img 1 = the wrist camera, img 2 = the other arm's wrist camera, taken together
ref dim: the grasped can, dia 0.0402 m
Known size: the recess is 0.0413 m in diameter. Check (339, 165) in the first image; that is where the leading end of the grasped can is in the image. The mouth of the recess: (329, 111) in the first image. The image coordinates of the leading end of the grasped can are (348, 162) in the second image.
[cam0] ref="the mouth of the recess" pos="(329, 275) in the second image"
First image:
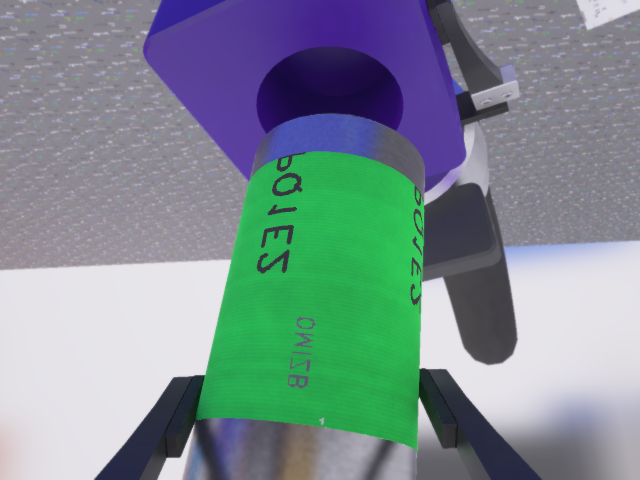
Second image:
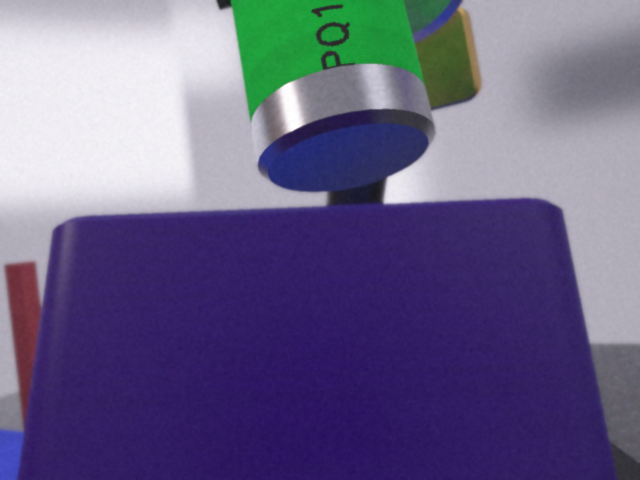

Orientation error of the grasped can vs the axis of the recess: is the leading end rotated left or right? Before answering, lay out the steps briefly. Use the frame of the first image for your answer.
Leading end at (339, 165)
50 mm back along its center line: (313, 375)
If it were straight, that would be at (337, 365)
The difference has a component of 24.2 px left
At about 5.33 px/mm, that's 24.2 / 5.33 = 4.5 mm
Its back end leans asin(4.5 / 50) = 5° that way, so its leading end points right
=> Right
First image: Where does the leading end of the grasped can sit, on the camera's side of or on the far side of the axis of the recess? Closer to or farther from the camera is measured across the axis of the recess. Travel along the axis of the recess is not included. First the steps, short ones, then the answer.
The first image: leading end at (339, 165), recess at (329, 111)
The second image: leading end at (348, 162), recess at (329, 275)
Let g be the gap along the axis, d the offset away from the first image's camera, and s the offset to the right in the first image
s ≈ 3.0 mm
In the first image it looks 12.4 mm out along the axis: 0.64 g + 0.77 d - 0.01 s = 12.4
In the second image it looks 25.0 mm out along the axis: 0.97 g + 0.22 d + 0.1 s = 25.0
Solving: g = 26.9 mm, d = -6.2 mm
=> Camera's side
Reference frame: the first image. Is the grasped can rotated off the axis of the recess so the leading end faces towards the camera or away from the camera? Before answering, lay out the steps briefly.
If it were straight, the grasped can would be seen about 46° from end-on
It's seen about 54° from end-on
Its back end leans 54 - 46 = 8° away from the camera, so its leading end points towards the camera
=> Towards
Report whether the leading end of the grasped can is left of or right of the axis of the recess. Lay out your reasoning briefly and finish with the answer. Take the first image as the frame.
Leading end at (339, 165), recess at (329, 111)
Gap along the axis ≈ 26.9 mm
Pushed straight in, it lands at (340, 93)
Its miss has a component of 10.7 px right
Scale that way ≈ 3.62 px/mm
Offset = 10.7 / 3.62 = 3.0 mm
=> Right
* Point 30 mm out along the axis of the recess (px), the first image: (327, 192)
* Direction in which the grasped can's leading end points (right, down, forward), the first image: [0.12, -0.88, 0.46]
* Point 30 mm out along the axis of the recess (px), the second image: (323, 141)
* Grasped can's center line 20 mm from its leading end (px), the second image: (331, 83)
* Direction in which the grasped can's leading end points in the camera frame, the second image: [0.18, 0.96, -0.23]
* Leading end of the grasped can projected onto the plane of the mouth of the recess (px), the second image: (355, 280)
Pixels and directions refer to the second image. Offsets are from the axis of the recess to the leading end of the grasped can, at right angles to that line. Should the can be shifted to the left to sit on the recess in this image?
Yes
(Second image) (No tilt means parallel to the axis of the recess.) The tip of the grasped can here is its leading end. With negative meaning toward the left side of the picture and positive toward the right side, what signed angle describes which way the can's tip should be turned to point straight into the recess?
-8°
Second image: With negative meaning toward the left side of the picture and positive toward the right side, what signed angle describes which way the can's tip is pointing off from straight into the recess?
+8°
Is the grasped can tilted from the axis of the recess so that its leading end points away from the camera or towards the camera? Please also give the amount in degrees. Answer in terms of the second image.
5° away
